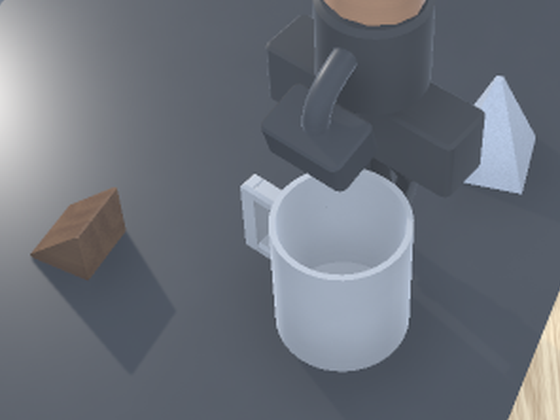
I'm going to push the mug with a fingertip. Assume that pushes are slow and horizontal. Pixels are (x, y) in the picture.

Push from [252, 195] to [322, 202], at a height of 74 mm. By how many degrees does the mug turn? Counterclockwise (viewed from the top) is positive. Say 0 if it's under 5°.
-21
